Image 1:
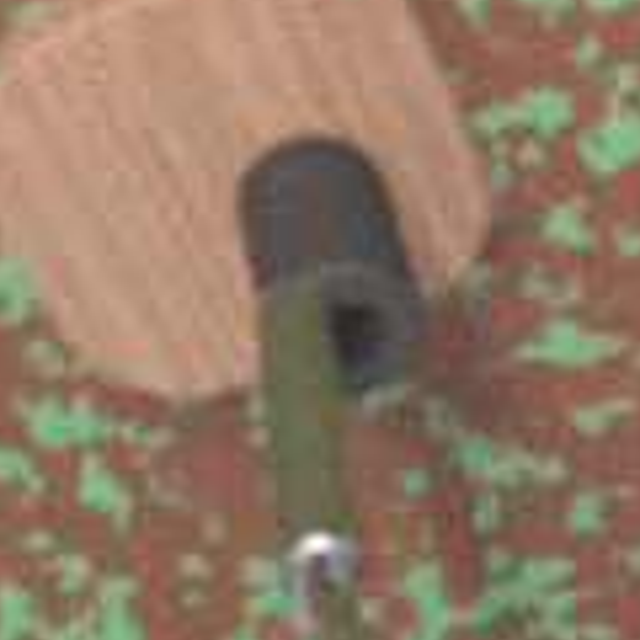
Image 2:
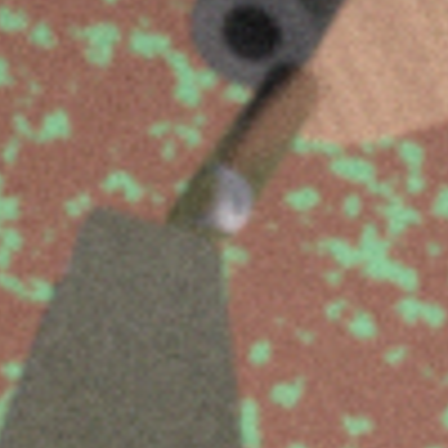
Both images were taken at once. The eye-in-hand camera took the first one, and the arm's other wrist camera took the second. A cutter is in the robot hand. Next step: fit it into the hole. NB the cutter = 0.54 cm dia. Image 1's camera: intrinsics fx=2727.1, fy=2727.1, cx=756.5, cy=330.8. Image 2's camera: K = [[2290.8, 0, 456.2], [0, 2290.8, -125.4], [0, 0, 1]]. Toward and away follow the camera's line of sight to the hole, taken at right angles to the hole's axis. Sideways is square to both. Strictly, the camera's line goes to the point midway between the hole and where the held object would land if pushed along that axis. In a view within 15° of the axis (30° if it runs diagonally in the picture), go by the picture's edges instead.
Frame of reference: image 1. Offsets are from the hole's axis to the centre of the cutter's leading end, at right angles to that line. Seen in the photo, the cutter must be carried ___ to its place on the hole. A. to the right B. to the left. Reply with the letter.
A

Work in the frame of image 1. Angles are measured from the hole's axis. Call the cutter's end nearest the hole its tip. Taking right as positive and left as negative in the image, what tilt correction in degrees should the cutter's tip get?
-4.1°

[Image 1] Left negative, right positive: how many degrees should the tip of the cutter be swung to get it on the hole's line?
-4.1°

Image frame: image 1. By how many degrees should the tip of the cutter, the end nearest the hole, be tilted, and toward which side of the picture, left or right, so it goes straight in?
4.1° to the left

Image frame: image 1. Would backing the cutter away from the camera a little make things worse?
No

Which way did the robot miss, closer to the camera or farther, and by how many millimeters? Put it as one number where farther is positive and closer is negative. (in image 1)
-4.9 mm

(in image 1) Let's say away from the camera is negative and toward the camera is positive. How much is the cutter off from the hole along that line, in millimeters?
+4.9 mm

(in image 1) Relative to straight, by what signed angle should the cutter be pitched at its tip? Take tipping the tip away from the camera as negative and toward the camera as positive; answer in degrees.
-6.5°
